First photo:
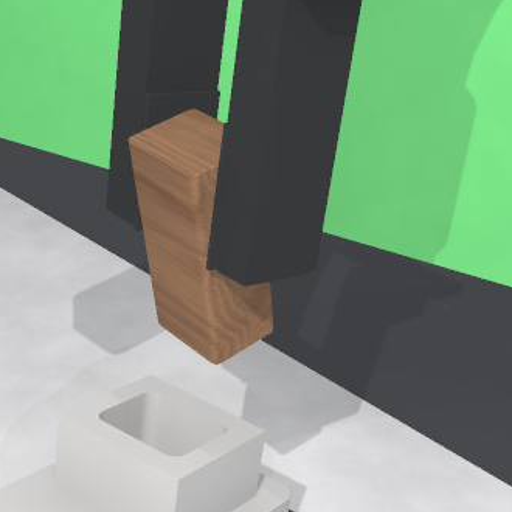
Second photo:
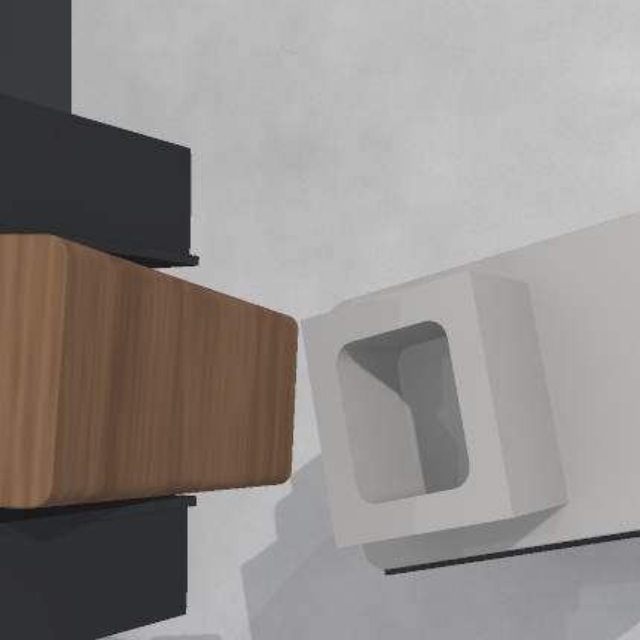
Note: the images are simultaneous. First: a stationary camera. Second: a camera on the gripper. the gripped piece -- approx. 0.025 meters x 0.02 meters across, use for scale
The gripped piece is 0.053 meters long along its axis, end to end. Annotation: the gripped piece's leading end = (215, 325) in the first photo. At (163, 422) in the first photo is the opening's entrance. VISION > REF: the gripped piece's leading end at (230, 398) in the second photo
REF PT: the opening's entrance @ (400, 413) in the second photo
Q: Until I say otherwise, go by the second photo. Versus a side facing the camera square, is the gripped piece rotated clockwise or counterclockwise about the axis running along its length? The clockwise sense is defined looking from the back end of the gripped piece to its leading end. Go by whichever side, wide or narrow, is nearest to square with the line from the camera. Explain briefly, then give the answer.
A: Across its leading end, its midline runs from (225, 483) to (234, 314)
Square to the camera, that would run from (218, 482) to (241, 315)
So it's rolled about 5° counterclockwise
Answer: Counterclockwise
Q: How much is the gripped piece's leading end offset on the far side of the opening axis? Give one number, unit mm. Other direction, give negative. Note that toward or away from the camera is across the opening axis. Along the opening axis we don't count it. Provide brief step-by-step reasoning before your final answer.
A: The second photo: leading end at (230, 398), opening at (400, 413)
The first photo: leading end at (215, 325), opening at (163, 422)
Let g be the gap along the axis, d the offset away from the second photo's camera, and s the offset downward in the second photo
s ≈ -3.2 mm
In the second photo it looks 24.7 mm out along the axis: 0.58 g + 0.81 d + 0.01 s = 24.7
In the first photo it looks 25.9 mm out along the axis: 0.87 g + 0.33 d + 0.36 s = 25.9
Solving: g = 26.8 mm, d = 11.4 mm
Answer: 11.4
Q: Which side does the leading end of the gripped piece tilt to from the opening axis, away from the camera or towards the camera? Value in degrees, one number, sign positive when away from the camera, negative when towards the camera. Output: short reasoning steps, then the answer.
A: Leading end at (230, 398)
30 mm back along its center line: (108, 385)
If it were straight, that would be at (38, 401)
The difference has a component of 57.5 px towards the camera
At about 5.86 px/mm, that's 57.5 / 5.86 = 9.8 mm
Its back end leans asin(9.8 / 30) = 19° that way, so its leading end points away from the camera
Answer: 19
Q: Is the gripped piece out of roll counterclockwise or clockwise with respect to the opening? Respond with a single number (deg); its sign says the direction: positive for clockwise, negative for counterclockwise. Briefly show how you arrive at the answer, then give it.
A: Across its leading end, its midline runs from (225, 483) to (234, 314)
Matched to the opening, that would run from (243, 481) to (217, 316)
So it's rolled about 12° clockwise
Answer: 12
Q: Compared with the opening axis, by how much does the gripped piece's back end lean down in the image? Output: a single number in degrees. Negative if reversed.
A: -3
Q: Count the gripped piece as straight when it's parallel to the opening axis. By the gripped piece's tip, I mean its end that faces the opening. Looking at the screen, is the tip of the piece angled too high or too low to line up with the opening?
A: Too low
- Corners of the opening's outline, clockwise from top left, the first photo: (92, 415), (152, 389), (233, 429), (175, 459)
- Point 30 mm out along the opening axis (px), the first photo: (175, 318)
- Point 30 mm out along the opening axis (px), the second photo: (274, 419)
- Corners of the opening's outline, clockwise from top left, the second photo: (333, 346), (443, 316), (473, 485), (359, 507)
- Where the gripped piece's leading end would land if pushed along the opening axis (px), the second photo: (347, 396)
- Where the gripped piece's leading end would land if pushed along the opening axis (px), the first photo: (203, 417)
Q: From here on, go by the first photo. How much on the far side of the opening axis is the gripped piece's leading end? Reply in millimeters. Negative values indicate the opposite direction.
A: 5.4
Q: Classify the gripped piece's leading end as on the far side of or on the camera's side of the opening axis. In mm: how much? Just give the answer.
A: Far side, 5.4 mm
